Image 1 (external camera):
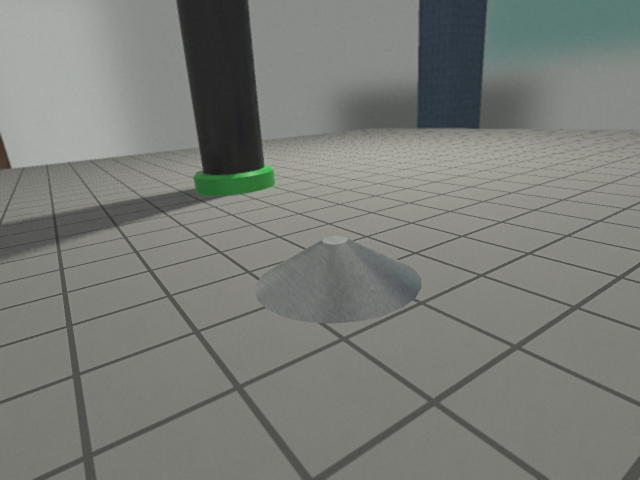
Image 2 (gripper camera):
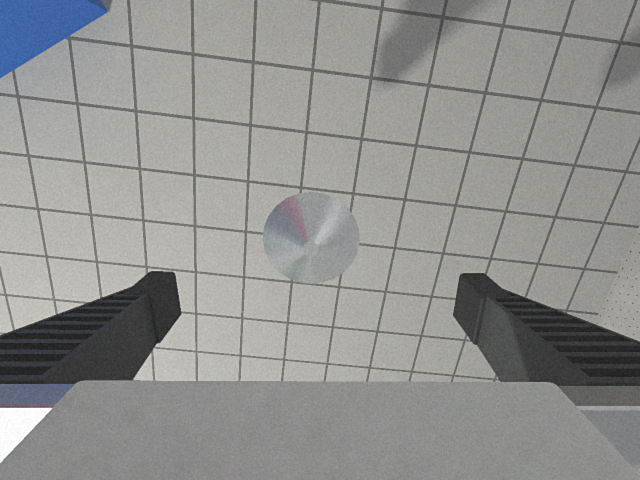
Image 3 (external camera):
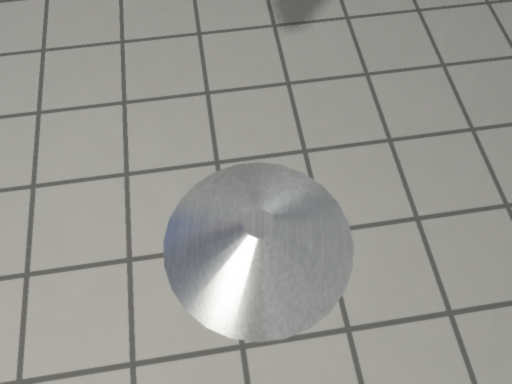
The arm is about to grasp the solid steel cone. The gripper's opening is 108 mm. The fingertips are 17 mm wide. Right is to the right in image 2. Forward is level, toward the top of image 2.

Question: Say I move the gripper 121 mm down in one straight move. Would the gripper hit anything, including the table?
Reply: No

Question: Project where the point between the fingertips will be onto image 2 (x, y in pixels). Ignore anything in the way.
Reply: (318, 215)
